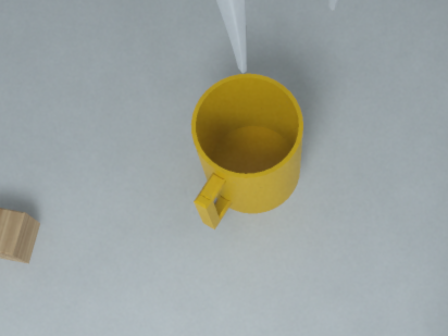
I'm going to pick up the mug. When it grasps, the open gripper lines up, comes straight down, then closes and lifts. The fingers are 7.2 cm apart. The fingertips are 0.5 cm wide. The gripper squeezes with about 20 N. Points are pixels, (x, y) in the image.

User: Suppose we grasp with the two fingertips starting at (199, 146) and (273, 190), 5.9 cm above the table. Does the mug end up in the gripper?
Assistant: No.
